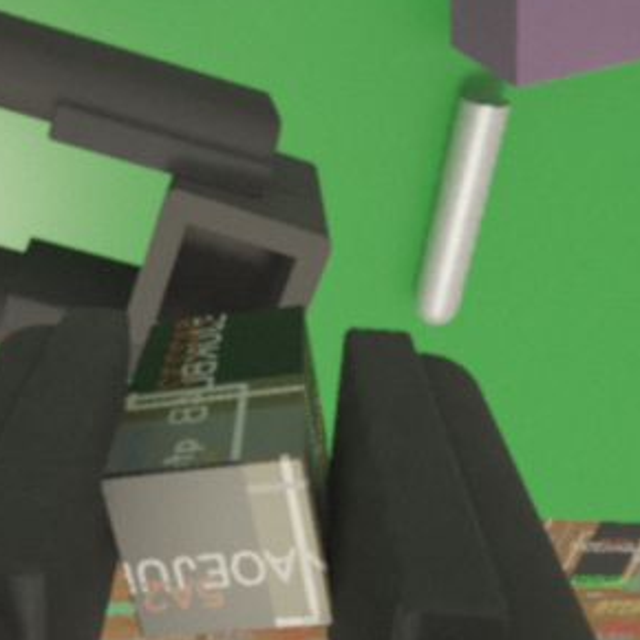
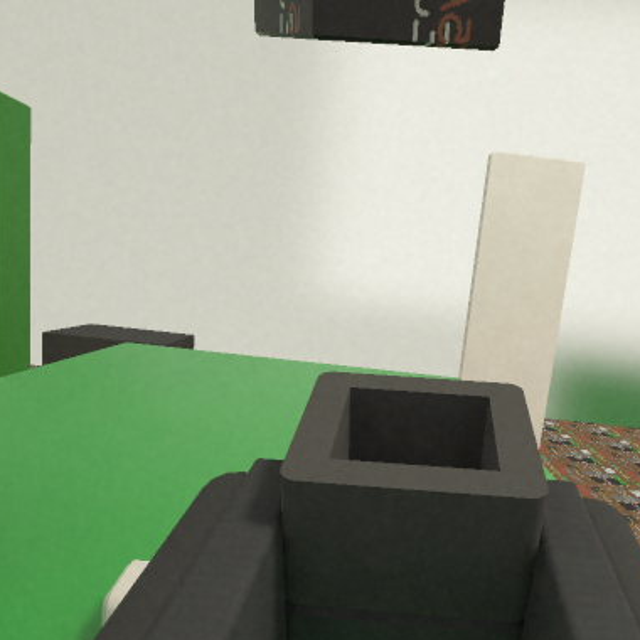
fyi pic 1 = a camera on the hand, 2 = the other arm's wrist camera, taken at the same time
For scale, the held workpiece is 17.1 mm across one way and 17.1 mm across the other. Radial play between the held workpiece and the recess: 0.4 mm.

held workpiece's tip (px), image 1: (240, 380)
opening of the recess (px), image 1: (224, 290)
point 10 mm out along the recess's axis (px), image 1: (220, 318)
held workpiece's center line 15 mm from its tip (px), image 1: (230, 458)
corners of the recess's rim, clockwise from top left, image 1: (186, 222), (297, 258), (259, 355), (154, 321)
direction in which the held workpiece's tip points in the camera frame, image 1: [0.11, -0.35, 0.93]
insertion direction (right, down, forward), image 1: [0.08, -0.34, 0.94]
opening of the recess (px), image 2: (417, 424)
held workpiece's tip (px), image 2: (370, 43)
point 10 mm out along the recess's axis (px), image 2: (422, 344)
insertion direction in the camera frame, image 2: [-0.04, 0.89, 0.46]
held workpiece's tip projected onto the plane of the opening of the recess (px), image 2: (360, 413)
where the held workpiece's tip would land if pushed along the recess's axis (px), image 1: (249, 256)

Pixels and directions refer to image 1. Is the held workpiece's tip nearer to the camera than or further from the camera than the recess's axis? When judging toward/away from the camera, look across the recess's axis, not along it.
nearer

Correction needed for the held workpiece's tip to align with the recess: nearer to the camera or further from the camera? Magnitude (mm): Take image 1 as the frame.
6.2 mm further

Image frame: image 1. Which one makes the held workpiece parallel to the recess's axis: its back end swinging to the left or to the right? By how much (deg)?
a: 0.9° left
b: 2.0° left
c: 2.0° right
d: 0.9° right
c

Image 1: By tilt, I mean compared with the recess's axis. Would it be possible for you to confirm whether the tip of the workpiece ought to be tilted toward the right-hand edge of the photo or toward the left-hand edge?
It ought to be tilted toward the left-hand edge.

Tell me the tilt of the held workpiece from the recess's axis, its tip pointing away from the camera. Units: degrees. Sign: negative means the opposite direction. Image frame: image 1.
-0.5

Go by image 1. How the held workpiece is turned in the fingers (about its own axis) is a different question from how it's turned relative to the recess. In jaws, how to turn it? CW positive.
+14.2°

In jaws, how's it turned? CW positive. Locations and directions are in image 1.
-14.2°

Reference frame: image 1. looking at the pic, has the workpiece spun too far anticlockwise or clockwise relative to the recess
anticlockwise
